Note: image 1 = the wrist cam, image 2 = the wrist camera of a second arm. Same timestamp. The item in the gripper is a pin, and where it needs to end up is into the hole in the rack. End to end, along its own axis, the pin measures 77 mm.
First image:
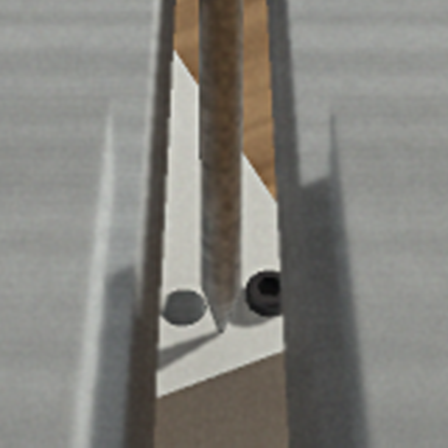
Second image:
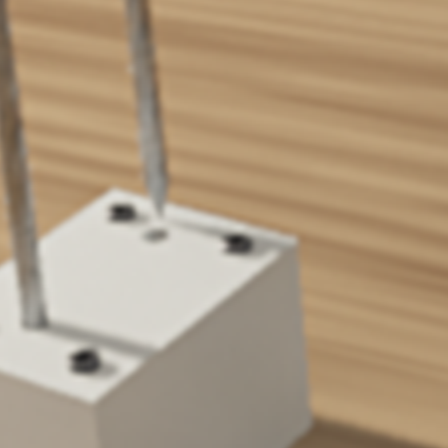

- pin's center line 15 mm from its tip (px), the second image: x=149, y=115
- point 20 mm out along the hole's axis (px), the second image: x=140, y=96
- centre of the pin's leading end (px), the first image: x=221, y=330
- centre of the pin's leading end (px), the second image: x=160, y=218
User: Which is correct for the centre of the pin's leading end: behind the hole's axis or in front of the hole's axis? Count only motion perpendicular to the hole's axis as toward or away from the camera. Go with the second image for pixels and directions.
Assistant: behind
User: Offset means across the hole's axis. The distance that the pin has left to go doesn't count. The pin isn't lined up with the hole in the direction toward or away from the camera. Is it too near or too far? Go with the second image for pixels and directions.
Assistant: Too far
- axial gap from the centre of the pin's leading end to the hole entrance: 0.2 mm
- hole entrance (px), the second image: x=155, y=235
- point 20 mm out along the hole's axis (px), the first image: x=178, y=119
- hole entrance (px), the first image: x=183, y=307
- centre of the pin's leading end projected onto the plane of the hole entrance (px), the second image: x=160, y=219
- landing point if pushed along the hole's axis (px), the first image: x=221, y=332
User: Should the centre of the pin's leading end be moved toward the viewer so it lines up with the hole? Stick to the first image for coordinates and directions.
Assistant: no
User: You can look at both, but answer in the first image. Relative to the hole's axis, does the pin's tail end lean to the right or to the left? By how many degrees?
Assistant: 0 degrees
